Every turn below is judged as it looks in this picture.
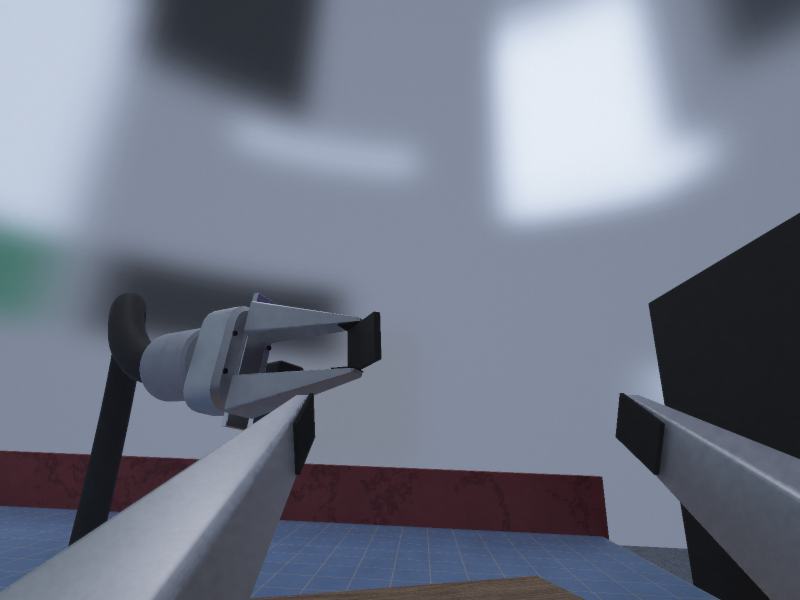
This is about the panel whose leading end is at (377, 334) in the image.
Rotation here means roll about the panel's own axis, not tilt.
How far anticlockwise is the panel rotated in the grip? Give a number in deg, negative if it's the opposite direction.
8

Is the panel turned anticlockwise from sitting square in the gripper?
yes
